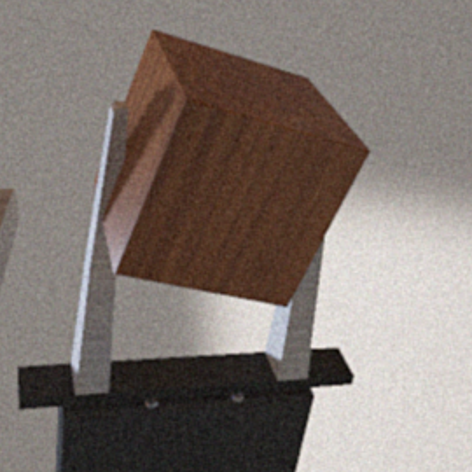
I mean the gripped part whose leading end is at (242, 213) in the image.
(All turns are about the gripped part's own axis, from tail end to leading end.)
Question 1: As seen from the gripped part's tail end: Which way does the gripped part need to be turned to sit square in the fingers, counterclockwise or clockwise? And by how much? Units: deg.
16 degrees clockwise
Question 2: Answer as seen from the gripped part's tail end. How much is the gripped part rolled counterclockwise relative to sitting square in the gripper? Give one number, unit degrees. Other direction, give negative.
16
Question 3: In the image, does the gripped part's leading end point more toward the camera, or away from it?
Toward
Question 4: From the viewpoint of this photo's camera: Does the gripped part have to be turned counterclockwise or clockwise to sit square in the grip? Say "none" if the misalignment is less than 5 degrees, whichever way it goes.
Counterclockwise
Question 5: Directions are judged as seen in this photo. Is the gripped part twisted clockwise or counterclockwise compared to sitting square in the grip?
Clockwise
